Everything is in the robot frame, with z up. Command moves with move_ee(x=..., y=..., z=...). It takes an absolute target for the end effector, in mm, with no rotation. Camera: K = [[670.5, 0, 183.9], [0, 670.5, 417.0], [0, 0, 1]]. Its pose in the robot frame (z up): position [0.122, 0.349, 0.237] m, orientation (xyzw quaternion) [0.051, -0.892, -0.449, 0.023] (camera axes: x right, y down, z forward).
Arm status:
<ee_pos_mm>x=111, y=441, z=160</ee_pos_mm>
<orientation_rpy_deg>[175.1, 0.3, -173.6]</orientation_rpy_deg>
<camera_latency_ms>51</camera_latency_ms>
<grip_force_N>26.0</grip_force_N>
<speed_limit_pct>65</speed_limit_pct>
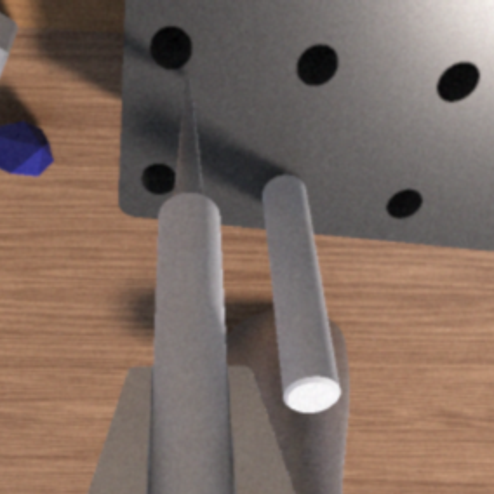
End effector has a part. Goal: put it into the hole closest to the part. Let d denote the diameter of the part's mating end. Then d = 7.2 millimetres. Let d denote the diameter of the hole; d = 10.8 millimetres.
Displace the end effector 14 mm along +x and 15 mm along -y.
move_ee(x=125, y=426, z=160)
